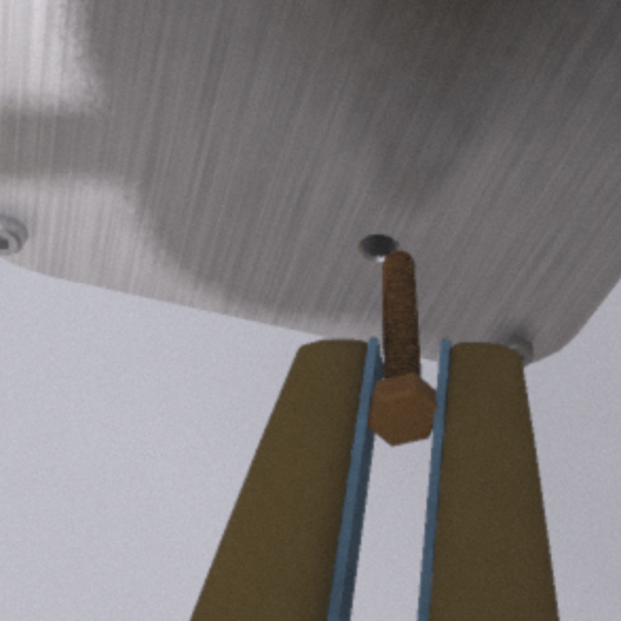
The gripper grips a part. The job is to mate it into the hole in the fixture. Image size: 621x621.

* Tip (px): (398, 263)
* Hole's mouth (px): (379, 248)
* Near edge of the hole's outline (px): (380, 236)
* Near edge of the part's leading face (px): (399, 249)
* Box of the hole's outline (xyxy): [361, 236, 397, 259]
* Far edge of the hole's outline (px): (378, 259)
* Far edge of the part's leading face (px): (397, 277)
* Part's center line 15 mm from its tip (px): (401, 364)
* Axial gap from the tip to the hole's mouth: 4.2 mm
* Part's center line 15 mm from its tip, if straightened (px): (382, 409)
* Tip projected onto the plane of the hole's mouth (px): (402, 229)
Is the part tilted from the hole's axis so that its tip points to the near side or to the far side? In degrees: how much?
20 degrees to the far side
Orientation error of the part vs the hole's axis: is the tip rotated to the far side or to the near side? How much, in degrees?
20 degrees to the far side
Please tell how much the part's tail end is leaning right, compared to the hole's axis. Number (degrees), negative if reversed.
4
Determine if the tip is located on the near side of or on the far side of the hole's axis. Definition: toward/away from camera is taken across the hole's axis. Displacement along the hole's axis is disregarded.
Near side
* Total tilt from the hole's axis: 20 degrees
